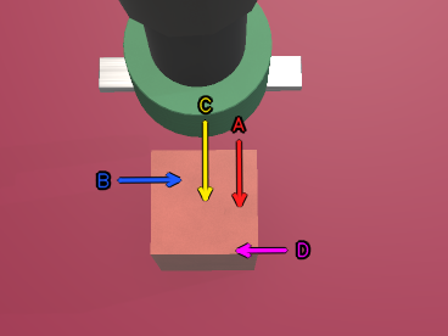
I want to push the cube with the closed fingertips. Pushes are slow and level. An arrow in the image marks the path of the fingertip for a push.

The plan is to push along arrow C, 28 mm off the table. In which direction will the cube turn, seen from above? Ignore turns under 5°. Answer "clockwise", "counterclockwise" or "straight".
straight
